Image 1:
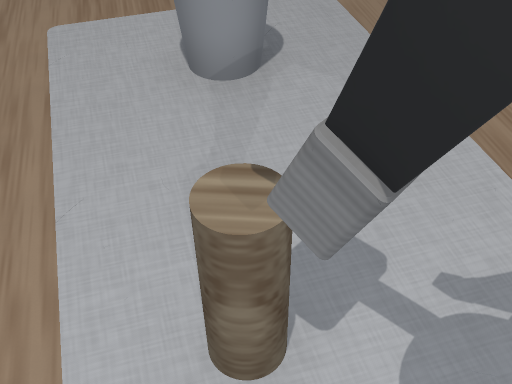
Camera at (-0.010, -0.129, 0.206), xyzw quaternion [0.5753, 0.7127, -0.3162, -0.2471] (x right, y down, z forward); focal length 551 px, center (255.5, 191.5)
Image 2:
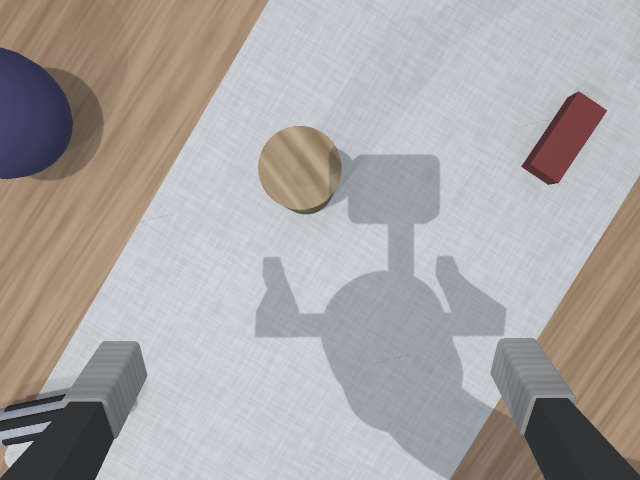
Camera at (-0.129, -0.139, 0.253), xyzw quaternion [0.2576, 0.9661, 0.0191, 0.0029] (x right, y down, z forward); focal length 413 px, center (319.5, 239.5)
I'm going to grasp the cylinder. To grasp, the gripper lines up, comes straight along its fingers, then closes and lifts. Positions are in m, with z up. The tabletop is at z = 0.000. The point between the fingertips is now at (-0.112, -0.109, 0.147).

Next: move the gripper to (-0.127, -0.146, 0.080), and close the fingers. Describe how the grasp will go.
It slips out as the fingers close.

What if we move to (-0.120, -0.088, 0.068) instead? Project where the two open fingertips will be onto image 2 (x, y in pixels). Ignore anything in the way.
(256, 333) and (456, 331)

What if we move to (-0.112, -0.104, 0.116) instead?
(192, 342) and (461, 340)
